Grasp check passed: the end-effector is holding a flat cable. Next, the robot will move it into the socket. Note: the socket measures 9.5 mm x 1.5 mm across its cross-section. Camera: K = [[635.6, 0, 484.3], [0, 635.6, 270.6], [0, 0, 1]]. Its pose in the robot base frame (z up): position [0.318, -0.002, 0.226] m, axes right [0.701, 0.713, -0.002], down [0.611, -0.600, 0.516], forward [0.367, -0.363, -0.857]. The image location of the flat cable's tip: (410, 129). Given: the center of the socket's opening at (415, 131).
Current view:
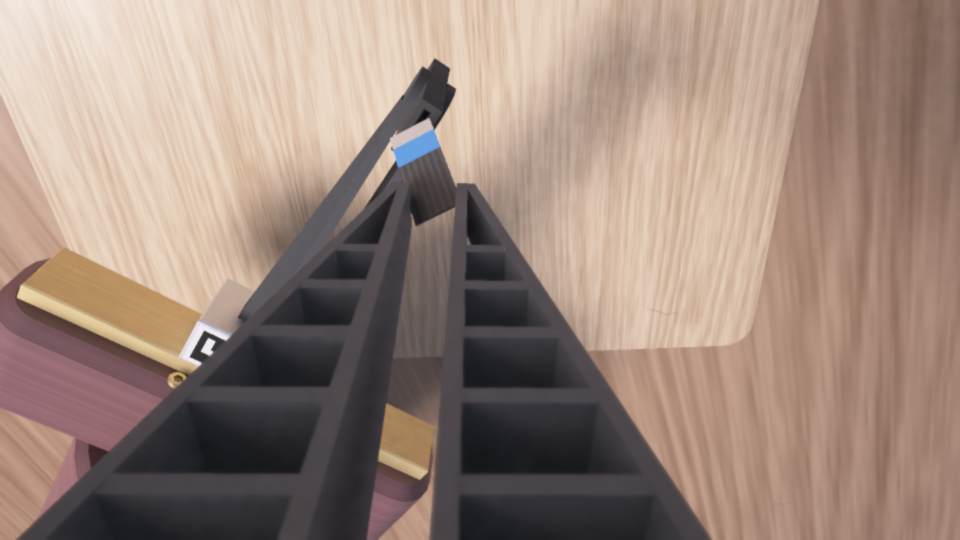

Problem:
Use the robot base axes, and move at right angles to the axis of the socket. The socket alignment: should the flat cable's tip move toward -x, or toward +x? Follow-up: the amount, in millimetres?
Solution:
+x, 1.8 mm
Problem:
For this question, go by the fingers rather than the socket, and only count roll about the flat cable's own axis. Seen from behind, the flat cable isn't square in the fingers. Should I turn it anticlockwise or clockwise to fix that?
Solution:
clockwise
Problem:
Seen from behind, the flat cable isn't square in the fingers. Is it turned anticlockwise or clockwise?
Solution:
anticlockwise
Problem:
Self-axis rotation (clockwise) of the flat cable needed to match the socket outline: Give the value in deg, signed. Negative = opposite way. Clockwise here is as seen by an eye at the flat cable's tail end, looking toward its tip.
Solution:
-32
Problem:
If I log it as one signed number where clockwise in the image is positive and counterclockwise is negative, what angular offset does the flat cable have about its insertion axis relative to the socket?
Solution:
32°
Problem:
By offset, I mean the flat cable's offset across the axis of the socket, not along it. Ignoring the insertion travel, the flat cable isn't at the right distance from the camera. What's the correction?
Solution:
Move it farther from the camera.
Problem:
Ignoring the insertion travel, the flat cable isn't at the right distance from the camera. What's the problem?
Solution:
It's too close to the camera.
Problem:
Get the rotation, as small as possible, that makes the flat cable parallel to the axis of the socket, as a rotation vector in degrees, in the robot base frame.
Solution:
[2, -20, 0]
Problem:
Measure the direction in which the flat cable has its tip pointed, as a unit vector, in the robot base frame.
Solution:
[-0.34, -0.03, -0.94]
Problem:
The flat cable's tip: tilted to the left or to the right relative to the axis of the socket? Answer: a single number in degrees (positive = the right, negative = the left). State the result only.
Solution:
-19
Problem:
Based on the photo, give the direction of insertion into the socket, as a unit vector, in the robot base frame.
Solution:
[0.00, 0.00, -1.00]
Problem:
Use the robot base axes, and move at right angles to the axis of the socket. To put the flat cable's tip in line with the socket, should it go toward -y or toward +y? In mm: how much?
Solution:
-y, 1.0 mm
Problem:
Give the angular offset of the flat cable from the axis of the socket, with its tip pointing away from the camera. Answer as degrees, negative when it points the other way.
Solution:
-8
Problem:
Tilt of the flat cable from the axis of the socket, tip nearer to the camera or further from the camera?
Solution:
Nearer
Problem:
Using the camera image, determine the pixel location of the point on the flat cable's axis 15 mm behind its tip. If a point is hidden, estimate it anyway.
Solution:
(424, 173)
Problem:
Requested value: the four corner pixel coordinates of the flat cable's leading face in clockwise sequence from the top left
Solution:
(389, 138), (429, 118), (430, 120), (391, 140)
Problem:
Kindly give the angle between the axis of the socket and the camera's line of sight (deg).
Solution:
20 deg
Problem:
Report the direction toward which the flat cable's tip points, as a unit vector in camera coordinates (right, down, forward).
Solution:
[-0.26, -0.68, 0.69]
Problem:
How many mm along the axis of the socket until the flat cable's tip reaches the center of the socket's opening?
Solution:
4.9 mm
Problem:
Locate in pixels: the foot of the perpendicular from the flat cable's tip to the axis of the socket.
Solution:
(413, 139)
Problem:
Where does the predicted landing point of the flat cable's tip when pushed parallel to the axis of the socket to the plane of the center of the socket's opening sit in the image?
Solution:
(412, 121)
